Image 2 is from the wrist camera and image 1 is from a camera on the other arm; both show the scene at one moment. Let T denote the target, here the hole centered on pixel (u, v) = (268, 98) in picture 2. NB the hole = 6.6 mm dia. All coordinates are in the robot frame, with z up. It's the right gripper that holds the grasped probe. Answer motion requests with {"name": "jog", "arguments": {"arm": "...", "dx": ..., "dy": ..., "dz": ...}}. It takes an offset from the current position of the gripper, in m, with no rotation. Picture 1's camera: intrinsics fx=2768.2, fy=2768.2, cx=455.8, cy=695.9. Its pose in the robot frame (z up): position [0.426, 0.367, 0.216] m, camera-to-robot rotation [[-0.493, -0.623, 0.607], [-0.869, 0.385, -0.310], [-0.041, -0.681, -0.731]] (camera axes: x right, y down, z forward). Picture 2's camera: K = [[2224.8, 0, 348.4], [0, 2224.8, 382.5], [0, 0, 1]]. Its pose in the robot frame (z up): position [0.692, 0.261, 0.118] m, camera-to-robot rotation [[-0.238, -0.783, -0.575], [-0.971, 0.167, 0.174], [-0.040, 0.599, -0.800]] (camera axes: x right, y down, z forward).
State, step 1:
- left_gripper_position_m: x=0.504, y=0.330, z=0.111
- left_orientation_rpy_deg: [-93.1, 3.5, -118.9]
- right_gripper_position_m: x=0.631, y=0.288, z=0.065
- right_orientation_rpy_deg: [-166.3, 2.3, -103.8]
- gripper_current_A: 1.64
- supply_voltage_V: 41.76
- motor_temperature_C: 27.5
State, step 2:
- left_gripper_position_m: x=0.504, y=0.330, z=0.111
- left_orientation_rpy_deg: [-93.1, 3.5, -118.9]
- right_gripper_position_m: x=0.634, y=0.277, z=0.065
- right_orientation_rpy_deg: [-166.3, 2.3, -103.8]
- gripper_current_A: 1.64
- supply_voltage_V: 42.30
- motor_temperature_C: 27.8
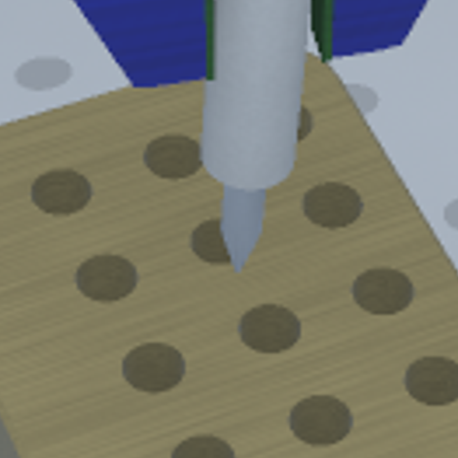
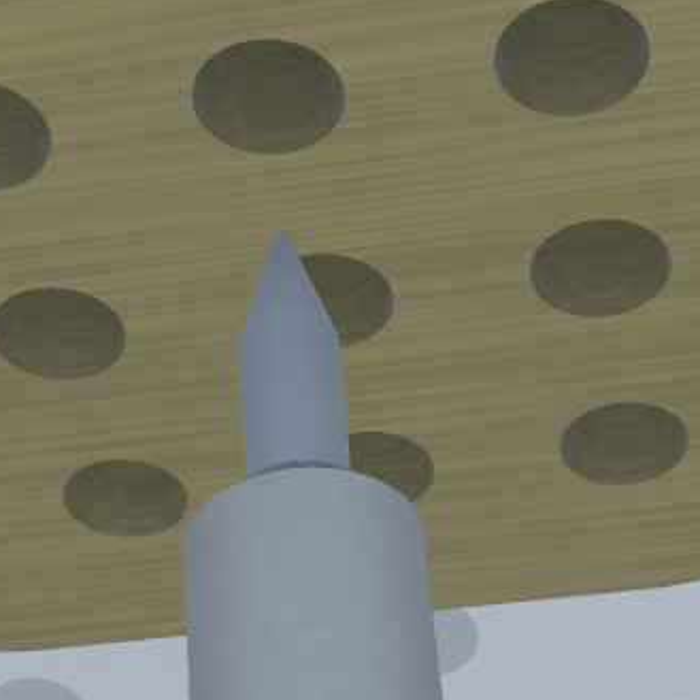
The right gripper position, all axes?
x=0.634, y=0.277, z=0.065
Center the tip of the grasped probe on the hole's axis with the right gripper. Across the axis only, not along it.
{"name": "jog", "arguments": {"arm": "right", "dx": 0.006, "dy": -0.001, "dz": 0.001}}
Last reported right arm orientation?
[-166.3, 2.3, -103.8]
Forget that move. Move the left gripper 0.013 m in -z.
{"name": "jog", "arguments": {"arm": "left", "dx": 0.000, "dy": 0.000, "dz": -0.013}}
